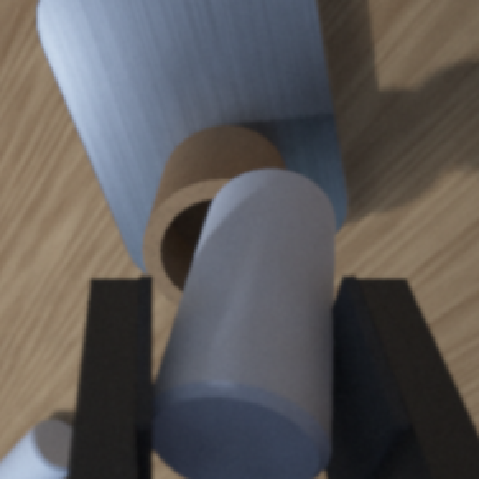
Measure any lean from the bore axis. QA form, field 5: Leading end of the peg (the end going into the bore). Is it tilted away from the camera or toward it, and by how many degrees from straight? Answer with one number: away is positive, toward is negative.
-7°

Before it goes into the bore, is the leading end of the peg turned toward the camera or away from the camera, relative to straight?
toward

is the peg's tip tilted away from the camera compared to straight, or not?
no

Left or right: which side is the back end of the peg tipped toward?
Left

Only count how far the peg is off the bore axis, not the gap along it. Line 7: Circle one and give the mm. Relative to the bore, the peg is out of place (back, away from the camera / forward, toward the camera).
Forward, toward the camera, 8.6 mm

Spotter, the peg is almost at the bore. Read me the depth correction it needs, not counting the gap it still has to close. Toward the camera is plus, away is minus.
-8.6 mm

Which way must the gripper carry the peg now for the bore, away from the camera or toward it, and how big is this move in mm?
Away from the camera, 8.6 mm.

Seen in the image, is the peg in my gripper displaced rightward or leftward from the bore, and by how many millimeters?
Rightward, 8.9 mm

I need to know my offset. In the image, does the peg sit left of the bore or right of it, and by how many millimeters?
Right of it, 8.9 mm
